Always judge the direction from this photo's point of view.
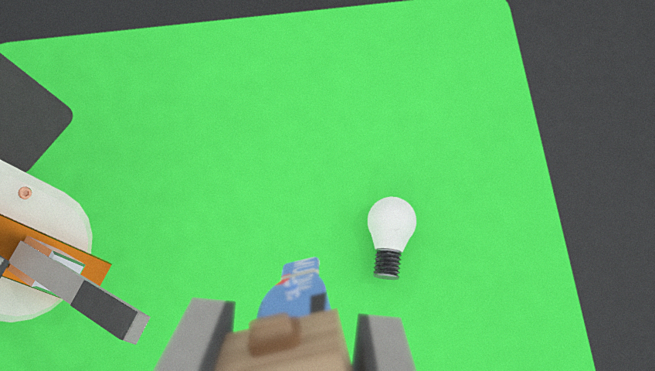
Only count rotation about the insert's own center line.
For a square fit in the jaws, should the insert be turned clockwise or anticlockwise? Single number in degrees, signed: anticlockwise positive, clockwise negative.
-19.7
